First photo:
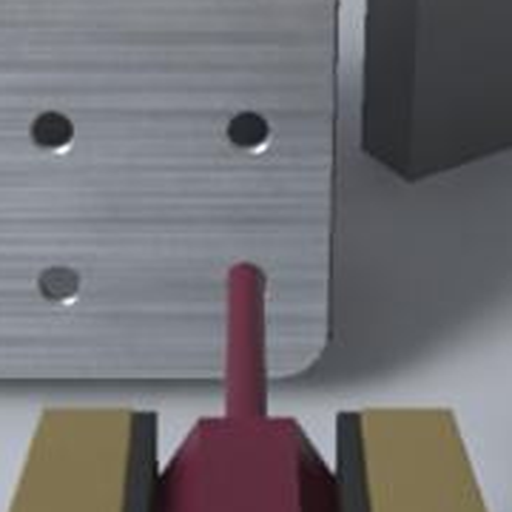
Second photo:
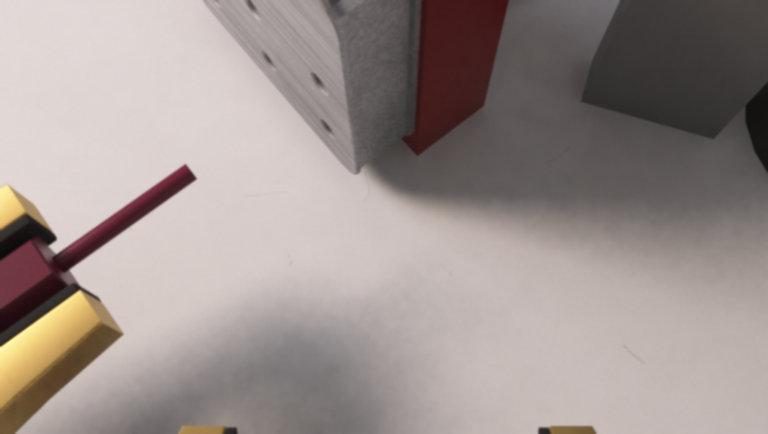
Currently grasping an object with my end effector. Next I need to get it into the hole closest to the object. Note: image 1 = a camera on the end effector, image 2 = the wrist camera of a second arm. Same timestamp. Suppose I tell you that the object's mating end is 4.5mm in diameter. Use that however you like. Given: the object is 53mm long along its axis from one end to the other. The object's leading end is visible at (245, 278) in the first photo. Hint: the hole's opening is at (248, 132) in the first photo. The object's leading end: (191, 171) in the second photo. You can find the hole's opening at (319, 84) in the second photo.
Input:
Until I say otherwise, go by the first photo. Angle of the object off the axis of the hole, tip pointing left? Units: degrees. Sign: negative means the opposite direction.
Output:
0
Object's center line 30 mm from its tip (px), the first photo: (246, 441)
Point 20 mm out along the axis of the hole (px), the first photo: (249, 205)
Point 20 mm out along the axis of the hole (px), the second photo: (252, 131)
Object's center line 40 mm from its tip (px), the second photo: (42, 276)
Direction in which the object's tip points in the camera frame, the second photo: [0.78, -0.60, 0.20]
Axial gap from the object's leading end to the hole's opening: 37.1 mm
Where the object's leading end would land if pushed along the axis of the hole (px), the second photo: (317, 82)
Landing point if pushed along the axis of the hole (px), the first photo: (244, 133)
